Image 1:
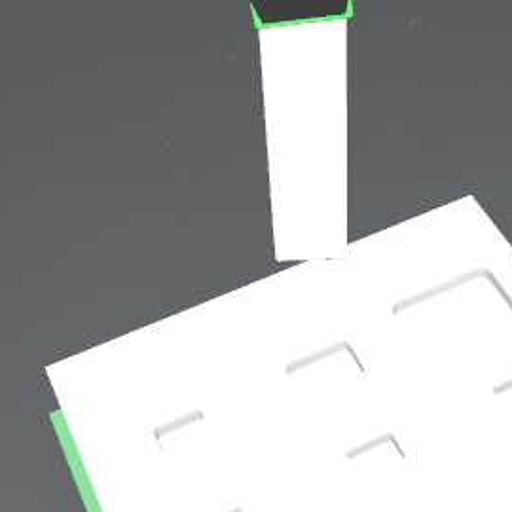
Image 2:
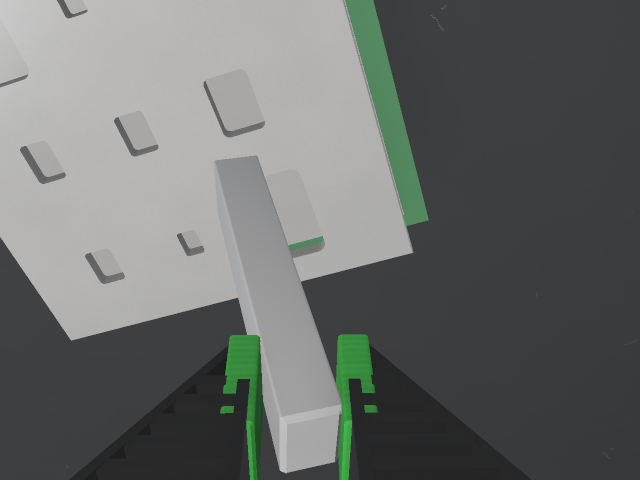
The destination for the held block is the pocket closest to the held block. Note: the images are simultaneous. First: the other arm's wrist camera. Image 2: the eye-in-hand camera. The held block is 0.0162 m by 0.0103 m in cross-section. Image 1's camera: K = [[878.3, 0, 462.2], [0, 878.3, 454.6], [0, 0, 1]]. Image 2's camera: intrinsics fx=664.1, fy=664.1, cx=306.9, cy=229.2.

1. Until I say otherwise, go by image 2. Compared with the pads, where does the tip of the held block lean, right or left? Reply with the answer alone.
Left
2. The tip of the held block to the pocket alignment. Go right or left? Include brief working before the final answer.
Tip at (236, 183), pocket at (234, 104)
Gap along the axis ≈ 42.4 mm
Pushed straight in, it lands at (247, 112)
Its miss has a component of 14.3 px right
Scale that way ≈ 3.46 px/mm
Offset = 14.3 / 3.46 = 4.1 mm
Answer: Left
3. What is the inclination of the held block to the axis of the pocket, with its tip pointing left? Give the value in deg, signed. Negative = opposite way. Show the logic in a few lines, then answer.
Tip at (236, 183)
50 mm back along its center line: (282, 343)
If it were straight, that would be at (214, 322)
The difference has a component of 72.2 px right
At about 5.53 px/mm, that's 72.2 / 5.53 = 13.1 mm
Its back end leans asin(13.1 / 50) = 15° that way, so its tip points left
Answer: 15
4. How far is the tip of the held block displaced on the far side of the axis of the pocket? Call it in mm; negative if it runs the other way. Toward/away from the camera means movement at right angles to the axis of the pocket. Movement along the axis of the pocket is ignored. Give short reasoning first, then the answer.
Image 2: tip at (236, 183), pocket at (234, 104)
Image 1: tip at (310, 250), pocket at (324, 368)
Let g be the gap along the axis, d the offset away from image 2's camera, and s the offset to the right in image 2
s ≈ 4.1 mm
In image 2 it looks 18.2 mm out along the axis: 0.39 g + 0.92 d - 0.02 s = 18.2
In image 1 it looks 27.8 mm out along the axis: 0.59 g - 0.22 d + 0.78 s = 27.8
Solving: g = 42.4 mm, d = 1.9 mm
Answer: 1.9
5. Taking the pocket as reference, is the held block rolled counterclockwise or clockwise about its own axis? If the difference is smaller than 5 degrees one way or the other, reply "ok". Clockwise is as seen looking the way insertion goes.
Clockwise
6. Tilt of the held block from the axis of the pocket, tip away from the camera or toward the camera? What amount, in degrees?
Toward, 5 degrees
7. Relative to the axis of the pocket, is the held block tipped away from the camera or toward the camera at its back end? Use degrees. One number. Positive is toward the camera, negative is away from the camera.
-5
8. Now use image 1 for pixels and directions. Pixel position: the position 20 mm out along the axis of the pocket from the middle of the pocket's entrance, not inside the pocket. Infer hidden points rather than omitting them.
(314, 323)
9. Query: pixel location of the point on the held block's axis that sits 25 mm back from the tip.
(306, 149)
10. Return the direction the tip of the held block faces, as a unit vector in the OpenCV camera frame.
[-0.09, 0.70, 0.71]
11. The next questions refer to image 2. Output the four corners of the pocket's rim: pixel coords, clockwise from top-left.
(201, 80), (244, 67), (266, 126), (225, 139)
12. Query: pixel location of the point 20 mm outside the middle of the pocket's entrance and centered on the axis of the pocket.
(228, 133)
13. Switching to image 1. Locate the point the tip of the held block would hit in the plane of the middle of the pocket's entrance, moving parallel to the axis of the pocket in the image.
(332, 356)
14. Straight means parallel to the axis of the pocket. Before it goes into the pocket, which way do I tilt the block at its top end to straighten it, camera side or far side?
Camera side
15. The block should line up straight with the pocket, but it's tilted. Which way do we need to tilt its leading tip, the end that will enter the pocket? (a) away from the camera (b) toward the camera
a
